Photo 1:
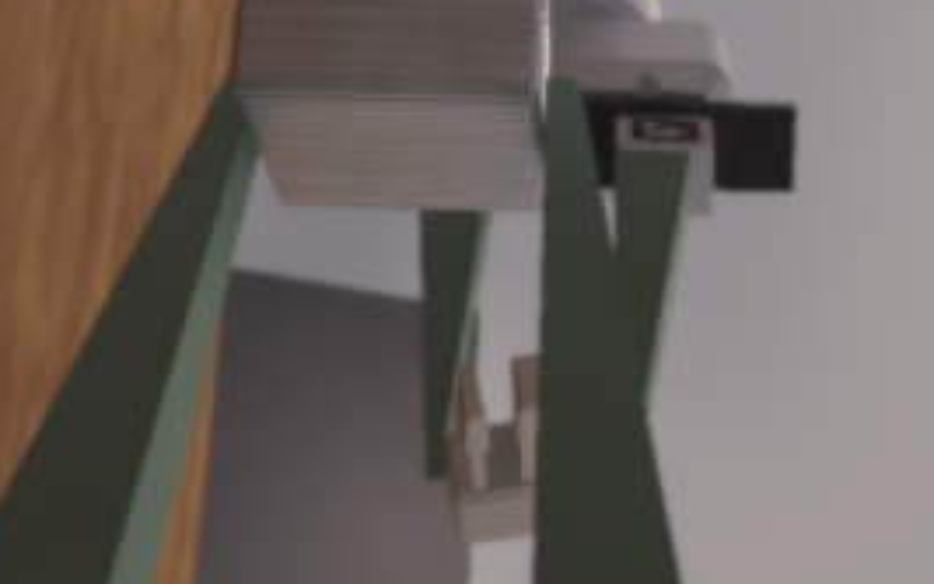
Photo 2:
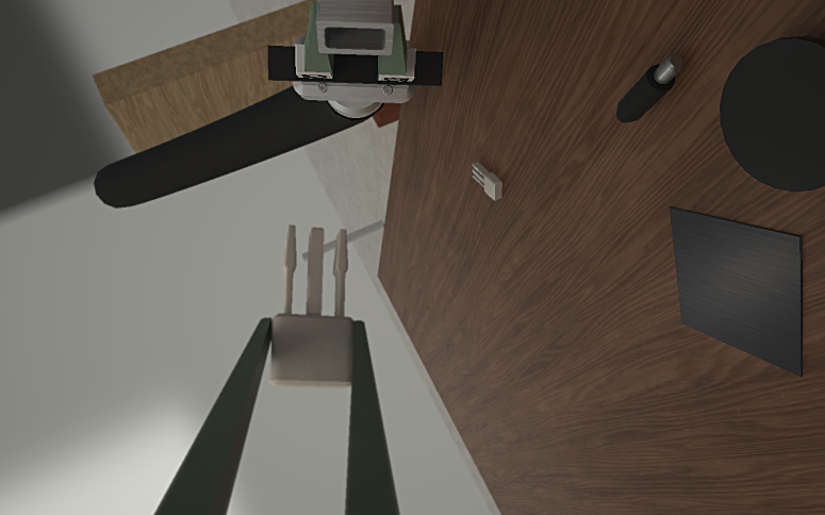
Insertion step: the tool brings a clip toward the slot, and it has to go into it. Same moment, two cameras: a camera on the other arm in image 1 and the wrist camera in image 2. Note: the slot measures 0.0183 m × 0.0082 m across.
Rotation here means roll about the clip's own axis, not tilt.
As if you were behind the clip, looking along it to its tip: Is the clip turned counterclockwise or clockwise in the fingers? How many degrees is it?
11° clockwise
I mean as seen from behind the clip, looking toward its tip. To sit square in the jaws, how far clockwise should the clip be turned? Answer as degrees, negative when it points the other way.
-11
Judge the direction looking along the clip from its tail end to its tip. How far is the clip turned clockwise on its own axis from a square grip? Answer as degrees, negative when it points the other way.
11
